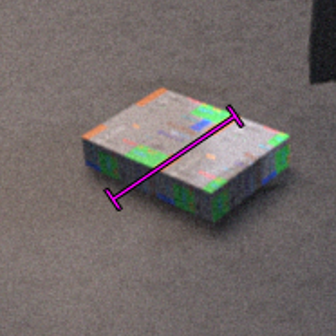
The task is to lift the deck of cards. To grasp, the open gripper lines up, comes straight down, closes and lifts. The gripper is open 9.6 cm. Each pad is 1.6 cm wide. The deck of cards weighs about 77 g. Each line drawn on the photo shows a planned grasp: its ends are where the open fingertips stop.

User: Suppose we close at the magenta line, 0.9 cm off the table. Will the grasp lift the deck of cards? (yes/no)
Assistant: yes
